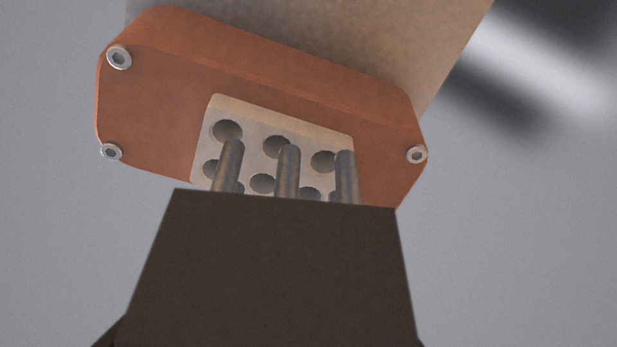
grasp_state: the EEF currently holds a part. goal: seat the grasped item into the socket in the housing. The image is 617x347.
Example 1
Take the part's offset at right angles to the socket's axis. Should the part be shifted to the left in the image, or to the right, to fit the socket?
It should be shifted to the left.

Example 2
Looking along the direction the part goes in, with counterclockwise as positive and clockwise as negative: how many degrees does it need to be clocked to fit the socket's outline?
-14°

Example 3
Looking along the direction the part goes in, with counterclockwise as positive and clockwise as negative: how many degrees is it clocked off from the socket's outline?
14°

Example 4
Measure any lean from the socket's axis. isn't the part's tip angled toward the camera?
yes

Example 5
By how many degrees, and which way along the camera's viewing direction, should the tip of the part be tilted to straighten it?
2° away from the camera

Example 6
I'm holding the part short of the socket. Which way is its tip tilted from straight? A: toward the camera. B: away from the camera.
A

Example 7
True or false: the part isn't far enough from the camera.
True

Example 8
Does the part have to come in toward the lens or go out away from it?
out
